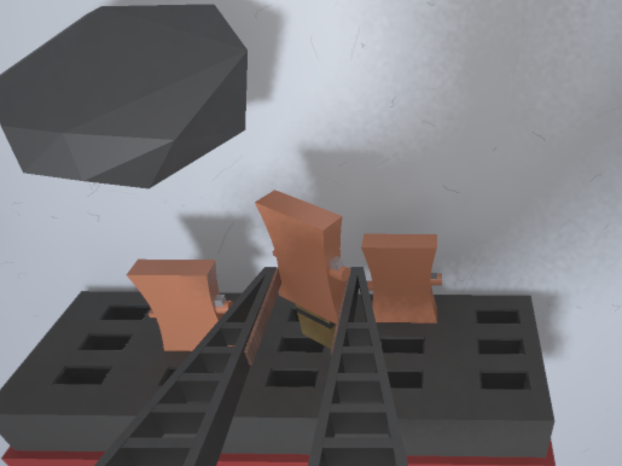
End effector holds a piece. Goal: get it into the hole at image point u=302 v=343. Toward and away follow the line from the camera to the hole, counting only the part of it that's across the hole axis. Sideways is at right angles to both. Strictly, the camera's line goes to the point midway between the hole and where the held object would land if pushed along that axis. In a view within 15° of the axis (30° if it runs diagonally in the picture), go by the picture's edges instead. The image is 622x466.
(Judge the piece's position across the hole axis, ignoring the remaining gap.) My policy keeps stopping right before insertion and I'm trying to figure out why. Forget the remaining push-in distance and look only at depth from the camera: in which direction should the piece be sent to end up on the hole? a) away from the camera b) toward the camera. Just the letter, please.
a
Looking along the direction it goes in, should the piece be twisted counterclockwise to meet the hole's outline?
Yes.
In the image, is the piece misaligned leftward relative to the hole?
No
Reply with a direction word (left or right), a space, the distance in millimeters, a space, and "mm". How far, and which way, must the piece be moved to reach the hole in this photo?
left 7.3 mm
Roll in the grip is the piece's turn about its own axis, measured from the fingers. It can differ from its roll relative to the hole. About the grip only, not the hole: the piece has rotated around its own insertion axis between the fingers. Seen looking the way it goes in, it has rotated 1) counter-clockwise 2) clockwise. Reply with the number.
2
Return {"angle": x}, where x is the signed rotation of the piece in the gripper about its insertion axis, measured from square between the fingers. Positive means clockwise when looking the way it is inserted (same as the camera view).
{"angle": 32}
